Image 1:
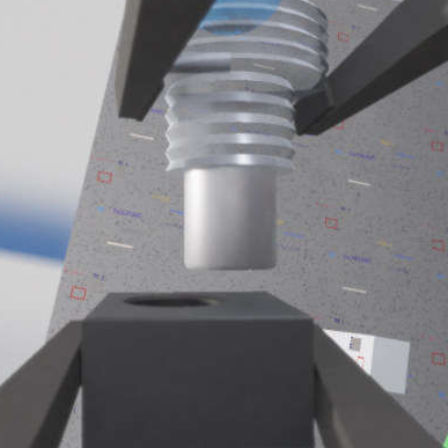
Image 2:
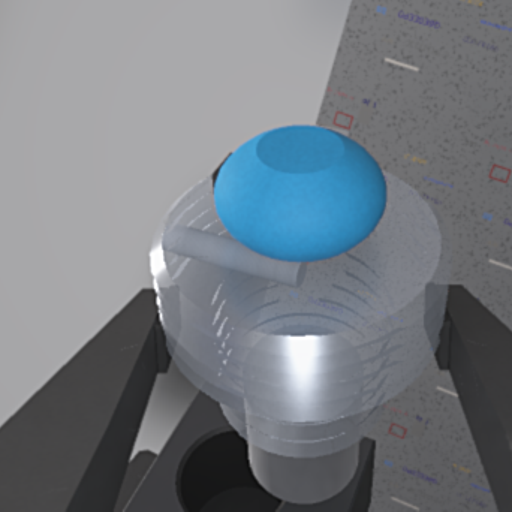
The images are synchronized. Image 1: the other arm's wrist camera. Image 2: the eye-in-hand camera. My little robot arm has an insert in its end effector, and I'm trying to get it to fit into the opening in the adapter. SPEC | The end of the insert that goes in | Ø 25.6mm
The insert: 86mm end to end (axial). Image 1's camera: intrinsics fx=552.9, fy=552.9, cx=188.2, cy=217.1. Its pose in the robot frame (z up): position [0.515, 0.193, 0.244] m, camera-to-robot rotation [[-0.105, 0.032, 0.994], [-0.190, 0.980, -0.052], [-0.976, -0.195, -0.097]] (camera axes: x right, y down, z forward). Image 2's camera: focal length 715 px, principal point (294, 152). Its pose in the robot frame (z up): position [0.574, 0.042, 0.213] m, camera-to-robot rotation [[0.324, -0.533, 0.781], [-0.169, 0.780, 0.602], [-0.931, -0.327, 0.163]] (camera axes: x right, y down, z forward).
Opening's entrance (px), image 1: (175, 300)
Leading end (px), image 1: (230, 267)
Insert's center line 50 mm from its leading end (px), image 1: (229, 89)
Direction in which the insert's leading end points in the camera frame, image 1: [0.00, 1.00, -0.03]
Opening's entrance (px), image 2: (234, 475)
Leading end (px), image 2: (304, 453)
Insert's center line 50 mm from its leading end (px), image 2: (302, 301)
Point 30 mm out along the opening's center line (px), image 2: (225, 395)
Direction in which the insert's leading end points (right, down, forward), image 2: [0.02, 0.83, 0.56]
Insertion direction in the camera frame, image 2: [0.02, 0.83, 0.56]
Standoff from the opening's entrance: 8.2 mm
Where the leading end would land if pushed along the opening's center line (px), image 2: (304, 474)
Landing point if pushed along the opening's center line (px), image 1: (230, 297)
